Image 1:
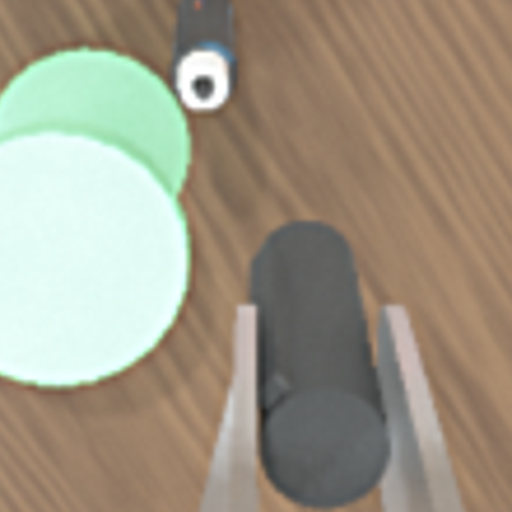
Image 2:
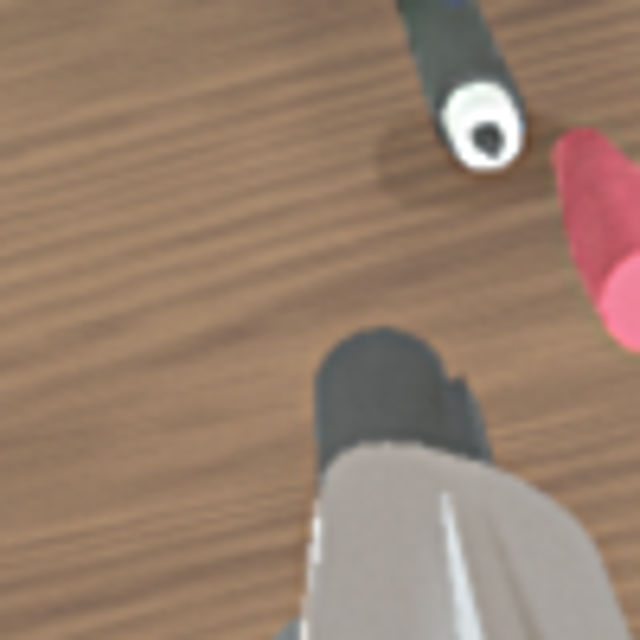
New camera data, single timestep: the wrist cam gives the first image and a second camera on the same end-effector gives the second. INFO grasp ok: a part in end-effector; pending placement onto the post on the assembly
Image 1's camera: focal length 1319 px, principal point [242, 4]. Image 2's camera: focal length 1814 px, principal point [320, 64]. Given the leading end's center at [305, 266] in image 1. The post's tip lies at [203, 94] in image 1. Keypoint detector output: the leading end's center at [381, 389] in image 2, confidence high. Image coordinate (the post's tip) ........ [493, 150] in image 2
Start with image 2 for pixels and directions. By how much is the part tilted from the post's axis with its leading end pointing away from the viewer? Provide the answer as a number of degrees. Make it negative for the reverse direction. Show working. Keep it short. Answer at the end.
Leading end at [381, 389]
10 mm back along its center line: [387, 434]
If it were straight, that would be at [388, 437]
The difference has a component of 3.3 px toward the viewer
At about 9.14 px/mm, that's 3.3 / 9.14 = 0.4 mm
Its back end leans asin(0.4 / 10) = 2° that way, so its leading end points away from the viewer
Answer: +2
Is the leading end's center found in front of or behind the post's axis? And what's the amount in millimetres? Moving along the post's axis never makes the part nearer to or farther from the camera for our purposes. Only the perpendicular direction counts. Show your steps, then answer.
Image 2: leading end at [381, 389], post at [493, 150]
Image 1: leading end at [305, 266], post at [203, 94]
Let g be the gap along the axis, d the offset away from image 2's camera, and s the offset to the right in image 2
s ≈ -19.1 mm
In image 2 it looks 18.8 mm out along the axis: 0.36 g + 0.93 d + 0.11 s = 18.8
In image 1 it looks 24.0 mm out along the axis: 0.26 g - 0.52 d - 0.81 s = 24.0
Solving: g = 43.8 mm, d = 5.5 mm
Answer: behind, 5.5 mm
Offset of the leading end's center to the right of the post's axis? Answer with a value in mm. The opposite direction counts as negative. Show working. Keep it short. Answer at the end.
Leading end at [381, 389], post at [493, 150]
Gap along the axis ≈ 43.5 mm
Pushed straight on, it lands at [355, 228]
Its miss has a component of 152.8 px to the left
Scale that way ≈ 7.98 px/mm
Offset = 152.8 / 7.98 = 19.1 mm
Answer: -19.1
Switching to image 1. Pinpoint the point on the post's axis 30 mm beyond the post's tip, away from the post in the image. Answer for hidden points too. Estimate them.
[202, 146]
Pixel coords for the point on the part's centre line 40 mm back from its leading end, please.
[320, 412]
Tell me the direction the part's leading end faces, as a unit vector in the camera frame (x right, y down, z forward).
[0.00, -0.22, 0.98]
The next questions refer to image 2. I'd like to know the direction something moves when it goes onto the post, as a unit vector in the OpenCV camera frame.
[-0.04, -0.29, 0.95]
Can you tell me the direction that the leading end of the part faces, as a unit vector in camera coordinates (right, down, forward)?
[-0.03, -0.26, 0.96]
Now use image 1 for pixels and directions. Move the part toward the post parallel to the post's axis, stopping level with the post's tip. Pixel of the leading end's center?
[287, 169]
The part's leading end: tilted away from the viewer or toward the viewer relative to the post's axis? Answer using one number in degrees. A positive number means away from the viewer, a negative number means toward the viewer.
-1
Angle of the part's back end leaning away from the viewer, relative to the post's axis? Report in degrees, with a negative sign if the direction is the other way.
+1
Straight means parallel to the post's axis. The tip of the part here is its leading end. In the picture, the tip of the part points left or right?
right
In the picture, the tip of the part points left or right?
right
